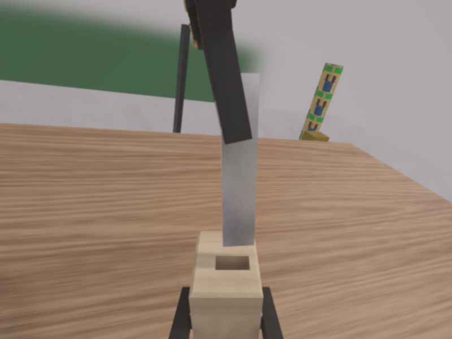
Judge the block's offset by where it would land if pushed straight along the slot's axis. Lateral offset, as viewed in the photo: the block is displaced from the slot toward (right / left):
Right

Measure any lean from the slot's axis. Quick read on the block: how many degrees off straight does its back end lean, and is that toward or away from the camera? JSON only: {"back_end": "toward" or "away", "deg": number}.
{"back_end": "away", "deg": 12}

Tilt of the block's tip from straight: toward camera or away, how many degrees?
Toward, 12°

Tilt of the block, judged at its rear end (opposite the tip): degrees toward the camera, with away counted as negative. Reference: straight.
-12°

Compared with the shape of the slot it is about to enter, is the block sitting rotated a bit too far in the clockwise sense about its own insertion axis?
No

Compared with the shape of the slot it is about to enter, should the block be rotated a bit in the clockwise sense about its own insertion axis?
Yes

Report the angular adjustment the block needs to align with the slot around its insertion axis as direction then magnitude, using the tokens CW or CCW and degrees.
CW 5

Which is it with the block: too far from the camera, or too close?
Too far from the camera, 1.8 mm.

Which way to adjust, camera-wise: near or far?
Near.
